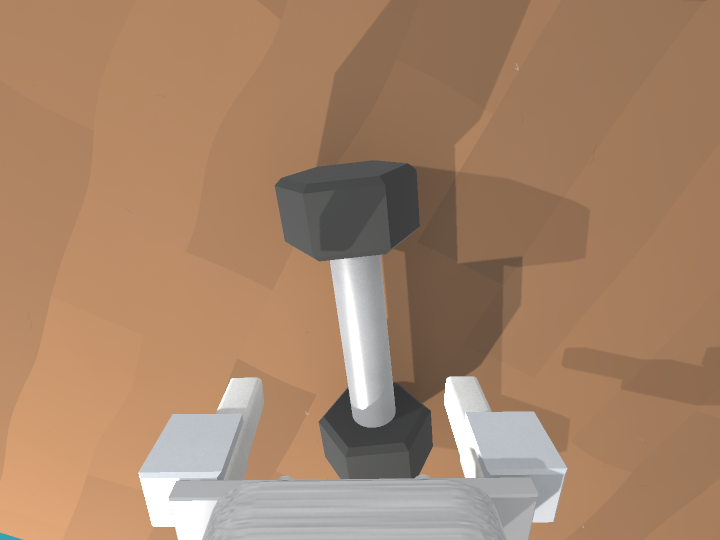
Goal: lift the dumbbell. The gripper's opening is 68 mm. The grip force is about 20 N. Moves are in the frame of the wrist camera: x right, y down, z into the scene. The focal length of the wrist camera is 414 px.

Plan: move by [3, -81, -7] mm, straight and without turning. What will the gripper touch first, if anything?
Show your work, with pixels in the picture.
Path of the gripper's tip: [354, 390] to [361, 170]
Height above the table: 83 mm to 60 mm
Nothing is in the way.
Answer: Nothing
